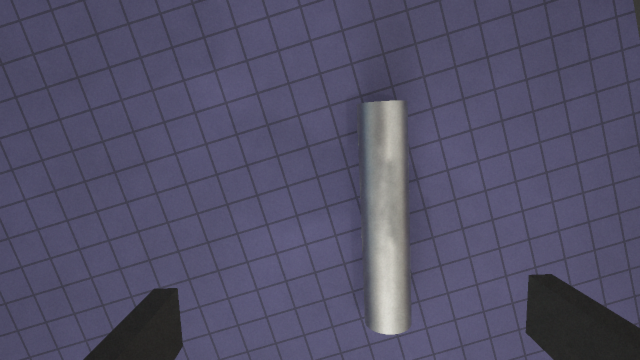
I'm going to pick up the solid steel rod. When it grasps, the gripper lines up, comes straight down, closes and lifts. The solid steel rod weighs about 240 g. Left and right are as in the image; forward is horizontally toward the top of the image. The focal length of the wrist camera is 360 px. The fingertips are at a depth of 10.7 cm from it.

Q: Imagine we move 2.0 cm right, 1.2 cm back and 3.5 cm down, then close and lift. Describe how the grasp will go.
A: The fingers miss it, and close on air.

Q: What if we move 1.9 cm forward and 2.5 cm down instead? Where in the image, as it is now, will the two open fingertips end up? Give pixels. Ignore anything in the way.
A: (204, 229) and (488, 219)
